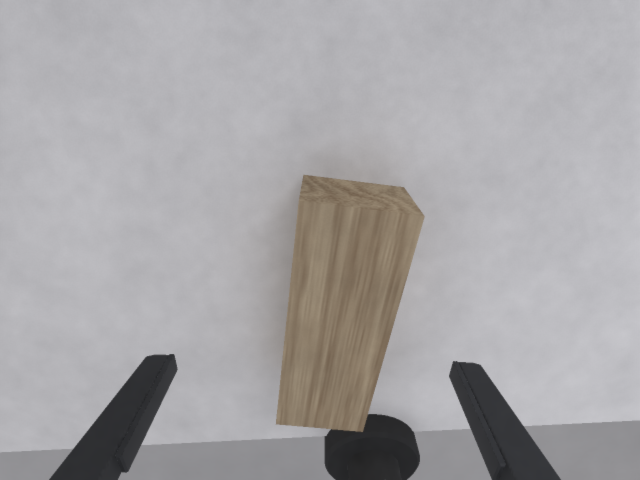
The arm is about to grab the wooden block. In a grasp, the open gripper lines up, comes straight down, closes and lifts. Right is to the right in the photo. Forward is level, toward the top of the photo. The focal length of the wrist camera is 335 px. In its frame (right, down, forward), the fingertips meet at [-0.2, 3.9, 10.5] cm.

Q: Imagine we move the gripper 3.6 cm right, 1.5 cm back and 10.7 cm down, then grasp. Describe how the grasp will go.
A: A finger hits the wooden block on the way in.

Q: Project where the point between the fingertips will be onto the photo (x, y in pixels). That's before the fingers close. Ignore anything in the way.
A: [376, 246]

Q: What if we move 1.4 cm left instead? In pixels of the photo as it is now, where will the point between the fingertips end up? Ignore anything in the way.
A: [269, 364]

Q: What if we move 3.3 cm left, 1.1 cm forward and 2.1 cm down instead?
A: [221, 297]
